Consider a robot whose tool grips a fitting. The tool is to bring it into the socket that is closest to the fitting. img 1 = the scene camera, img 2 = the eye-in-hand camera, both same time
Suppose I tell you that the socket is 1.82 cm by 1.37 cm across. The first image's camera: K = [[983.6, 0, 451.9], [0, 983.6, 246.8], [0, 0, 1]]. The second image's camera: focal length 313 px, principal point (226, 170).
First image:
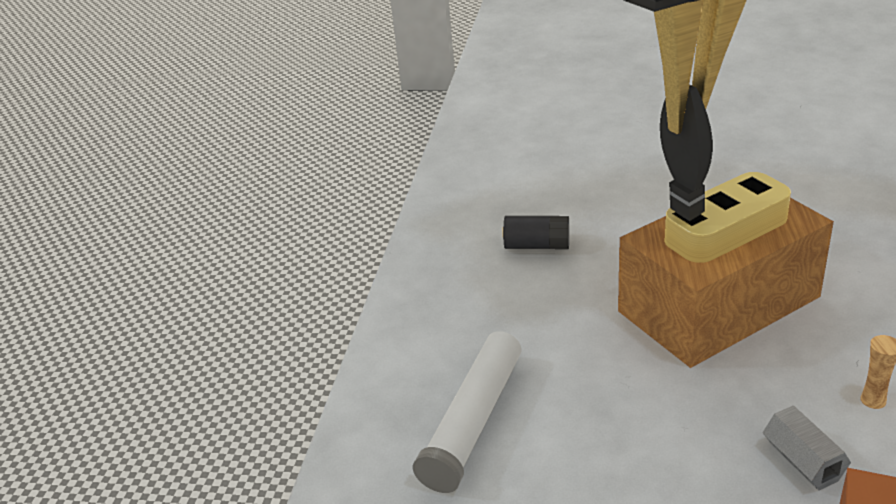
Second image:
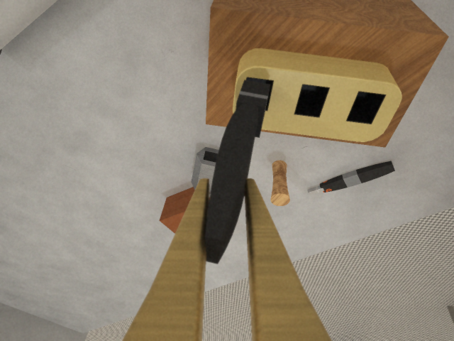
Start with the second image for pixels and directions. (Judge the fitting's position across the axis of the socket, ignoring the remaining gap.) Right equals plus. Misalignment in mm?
-1.2 mm

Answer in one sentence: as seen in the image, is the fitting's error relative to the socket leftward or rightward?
Its error is leftward.

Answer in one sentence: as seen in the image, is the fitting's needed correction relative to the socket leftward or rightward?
Its needed correction is rightward.

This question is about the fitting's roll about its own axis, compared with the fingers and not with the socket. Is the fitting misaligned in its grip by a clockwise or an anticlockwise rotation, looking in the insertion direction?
Clockwise

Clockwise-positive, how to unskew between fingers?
-5°

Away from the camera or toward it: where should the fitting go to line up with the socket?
Away from it

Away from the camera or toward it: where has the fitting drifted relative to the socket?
Toward it

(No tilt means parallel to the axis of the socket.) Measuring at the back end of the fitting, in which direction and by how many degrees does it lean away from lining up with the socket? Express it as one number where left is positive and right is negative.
+6°
